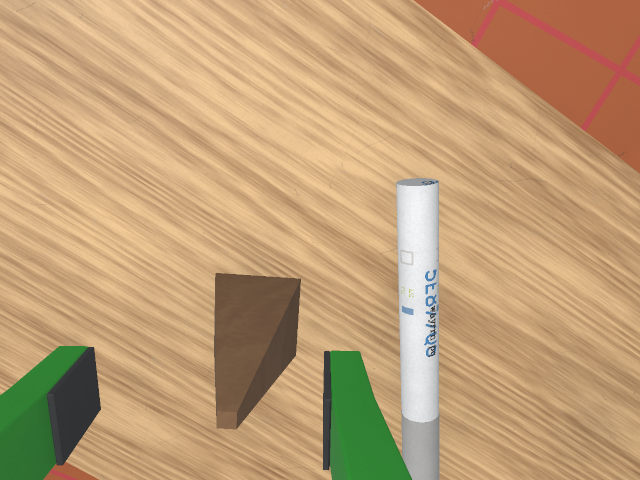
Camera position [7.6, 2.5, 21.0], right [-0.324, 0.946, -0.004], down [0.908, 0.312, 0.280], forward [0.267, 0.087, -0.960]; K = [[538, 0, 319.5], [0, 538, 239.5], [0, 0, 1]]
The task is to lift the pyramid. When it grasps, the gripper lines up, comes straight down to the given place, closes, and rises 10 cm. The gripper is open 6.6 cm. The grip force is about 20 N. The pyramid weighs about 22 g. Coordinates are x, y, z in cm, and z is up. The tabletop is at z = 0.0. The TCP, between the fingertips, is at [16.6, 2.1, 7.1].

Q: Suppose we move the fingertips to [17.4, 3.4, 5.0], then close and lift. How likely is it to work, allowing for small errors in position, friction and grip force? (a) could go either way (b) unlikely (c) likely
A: c

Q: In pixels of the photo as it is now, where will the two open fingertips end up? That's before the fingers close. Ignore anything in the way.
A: [152, 377] and [349, 381]

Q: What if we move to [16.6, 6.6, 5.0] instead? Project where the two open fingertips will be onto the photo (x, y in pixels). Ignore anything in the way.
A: [252, 383] and [447, 387]

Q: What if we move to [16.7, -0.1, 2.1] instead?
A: [90, 294] and [265, 297]

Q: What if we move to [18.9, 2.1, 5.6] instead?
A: [101, 413] and [300, 417]

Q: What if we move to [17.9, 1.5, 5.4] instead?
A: [92, 378] and [293, 381]
